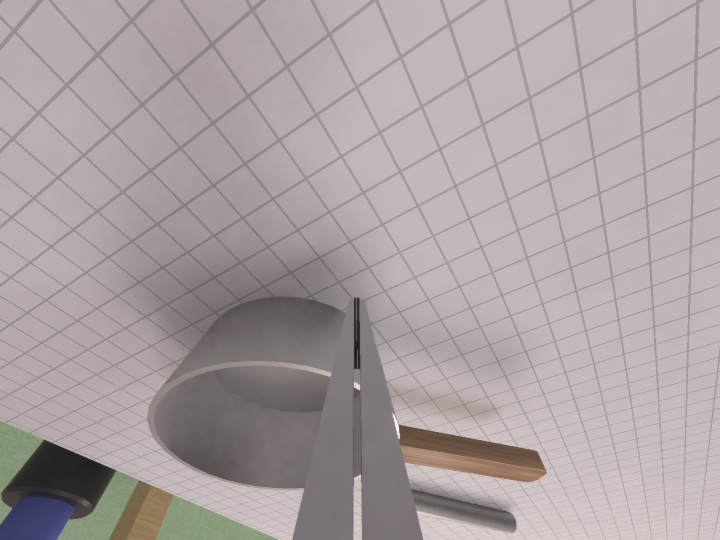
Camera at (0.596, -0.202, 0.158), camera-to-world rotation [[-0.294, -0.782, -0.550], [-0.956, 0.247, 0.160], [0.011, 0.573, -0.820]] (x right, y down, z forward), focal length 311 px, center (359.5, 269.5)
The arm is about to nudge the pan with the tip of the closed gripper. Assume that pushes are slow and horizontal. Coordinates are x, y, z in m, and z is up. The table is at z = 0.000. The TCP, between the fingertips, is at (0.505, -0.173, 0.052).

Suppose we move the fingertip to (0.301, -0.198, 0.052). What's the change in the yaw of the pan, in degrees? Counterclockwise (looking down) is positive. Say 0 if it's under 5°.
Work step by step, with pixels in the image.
The push goes from (356, 307) to (462, 482).
In the image, it goes mostly down.
The center of mass is at (299, 389). Projected to the push's height, it's at (292, 430).
The push's line passes right of the center of mass.
Pushing down, right of the center of mass, turns it clockwise.
Answer: -18

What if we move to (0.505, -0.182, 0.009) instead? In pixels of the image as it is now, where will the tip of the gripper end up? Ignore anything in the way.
(371, 252)

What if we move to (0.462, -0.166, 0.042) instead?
(367, 353)

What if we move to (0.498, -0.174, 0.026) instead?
(361, 285)

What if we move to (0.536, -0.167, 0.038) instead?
(321, 240)
